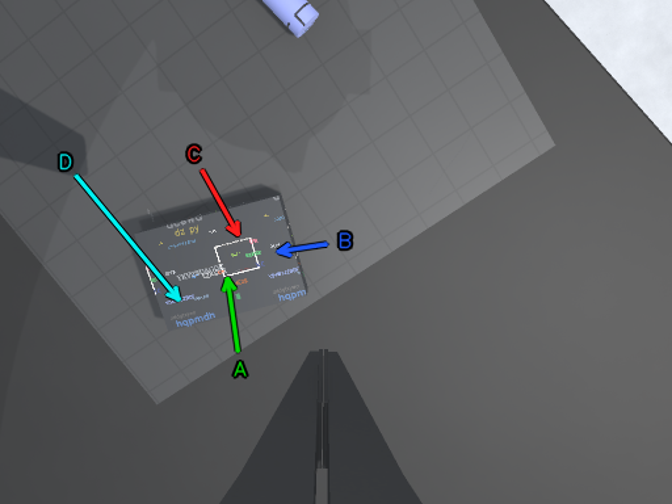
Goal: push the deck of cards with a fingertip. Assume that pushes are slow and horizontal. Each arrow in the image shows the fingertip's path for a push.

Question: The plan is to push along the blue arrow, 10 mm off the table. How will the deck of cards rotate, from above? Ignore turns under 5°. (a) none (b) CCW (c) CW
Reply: a
